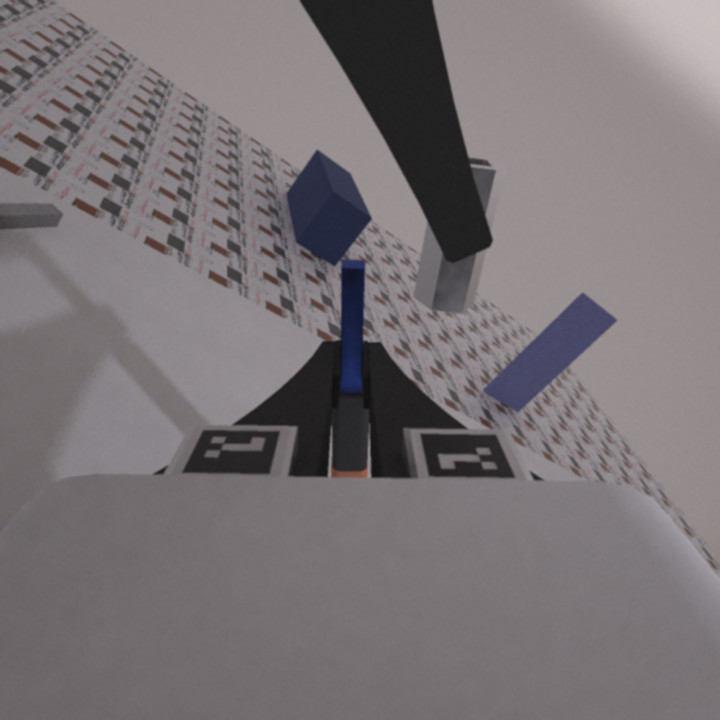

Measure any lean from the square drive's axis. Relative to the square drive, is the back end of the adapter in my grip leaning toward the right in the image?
Yes
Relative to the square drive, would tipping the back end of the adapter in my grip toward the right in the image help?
No
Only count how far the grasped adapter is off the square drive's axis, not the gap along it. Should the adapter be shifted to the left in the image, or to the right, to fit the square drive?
It should be shifted to the left.
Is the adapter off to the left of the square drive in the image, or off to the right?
It's off to the right.
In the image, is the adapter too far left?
No
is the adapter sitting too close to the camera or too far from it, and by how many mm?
too close to the camera, 23.1 mm
